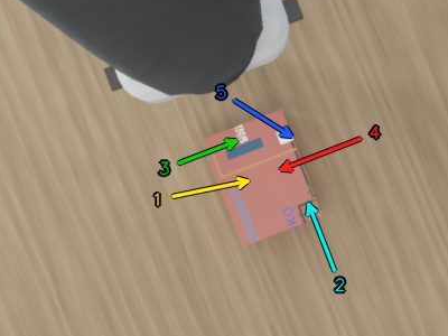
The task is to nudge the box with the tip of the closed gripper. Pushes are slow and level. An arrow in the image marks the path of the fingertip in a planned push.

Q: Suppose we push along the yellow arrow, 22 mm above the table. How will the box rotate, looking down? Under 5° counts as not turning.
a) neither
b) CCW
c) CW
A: a

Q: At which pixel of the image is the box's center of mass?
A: (263, 177)

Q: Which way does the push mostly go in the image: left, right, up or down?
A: right

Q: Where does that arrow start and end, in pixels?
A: From (173, 196) to (247, 181)
